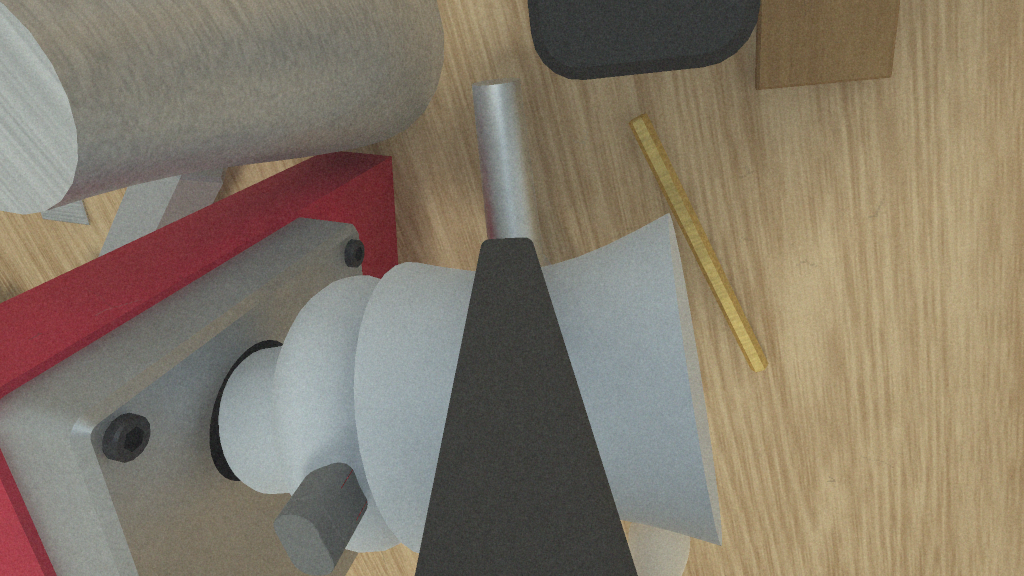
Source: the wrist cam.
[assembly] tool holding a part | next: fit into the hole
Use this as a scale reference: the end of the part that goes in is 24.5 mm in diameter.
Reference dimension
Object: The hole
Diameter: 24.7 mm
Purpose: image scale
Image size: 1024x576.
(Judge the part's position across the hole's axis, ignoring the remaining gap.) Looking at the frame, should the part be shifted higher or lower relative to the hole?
Higher
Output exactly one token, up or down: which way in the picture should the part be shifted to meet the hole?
up
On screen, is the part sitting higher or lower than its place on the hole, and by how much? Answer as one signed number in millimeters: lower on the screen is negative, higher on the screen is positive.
-1.3 mm
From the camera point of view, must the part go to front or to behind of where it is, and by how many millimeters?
To behind, 1.6 mm
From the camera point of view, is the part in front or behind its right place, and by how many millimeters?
In front, 1.6 mm
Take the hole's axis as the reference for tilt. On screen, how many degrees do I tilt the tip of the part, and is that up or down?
14.5°, up
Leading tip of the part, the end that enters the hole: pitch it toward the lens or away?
Toward the lens
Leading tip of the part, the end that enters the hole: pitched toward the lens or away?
Away
